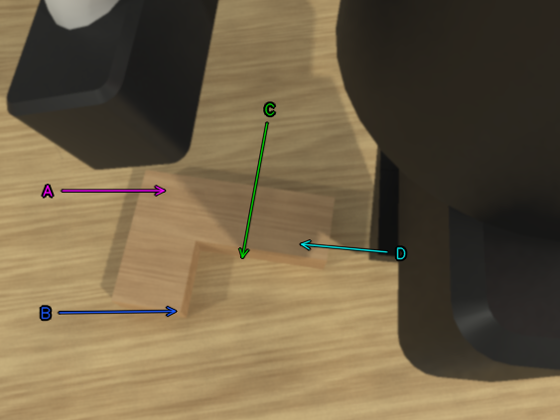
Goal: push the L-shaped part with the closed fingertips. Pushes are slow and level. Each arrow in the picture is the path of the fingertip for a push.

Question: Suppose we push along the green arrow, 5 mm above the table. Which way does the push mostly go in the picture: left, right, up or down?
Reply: down

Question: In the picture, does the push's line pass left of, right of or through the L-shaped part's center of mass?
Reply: Right of it

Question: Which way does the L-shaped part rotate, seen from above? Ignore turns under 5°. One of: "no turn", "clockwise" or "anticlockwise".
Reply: clockwise
